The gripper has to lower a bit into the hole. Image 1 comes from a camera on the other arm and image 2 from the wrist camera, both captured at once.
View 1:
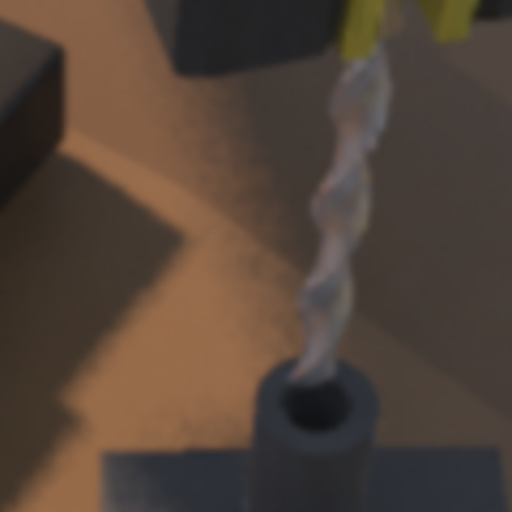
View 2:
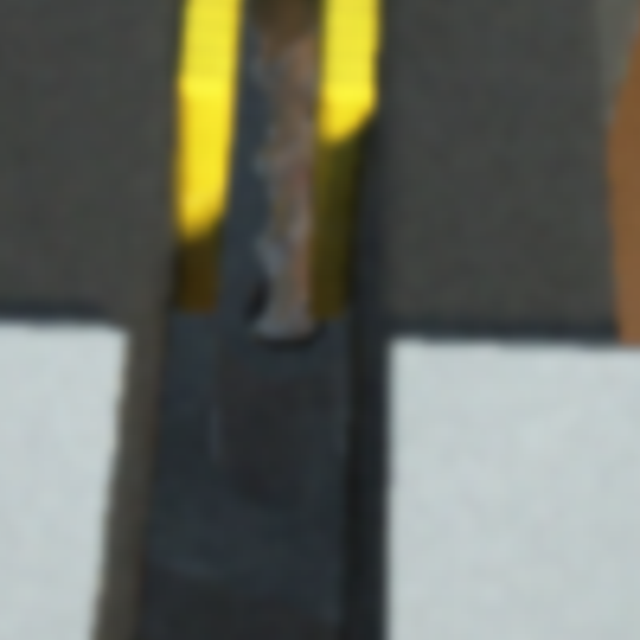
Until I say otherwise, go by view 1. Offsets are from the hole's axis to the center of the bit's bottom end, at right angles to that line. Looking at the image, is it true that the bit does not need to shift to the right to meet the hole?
No

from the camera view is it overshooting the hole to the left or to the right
to the left

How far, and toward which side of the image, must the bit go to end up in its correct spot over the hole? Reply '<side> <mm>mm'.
right 0.7mm

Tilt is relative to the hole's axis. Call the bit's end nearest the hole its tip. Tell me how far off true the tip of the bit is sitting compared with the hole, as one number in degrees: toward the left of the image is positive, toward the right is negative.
2°

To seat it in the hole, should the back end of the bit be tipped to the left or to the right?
left

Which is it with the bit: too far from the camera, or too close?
Too far from the camera, 1.4 mm.

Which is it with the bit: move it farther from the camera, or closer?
Move it closer to the camera, 1.4 mm.

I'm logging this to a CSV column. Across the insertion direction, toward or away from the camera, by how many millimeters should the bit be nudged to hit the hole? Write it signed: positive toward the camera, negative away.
1.4
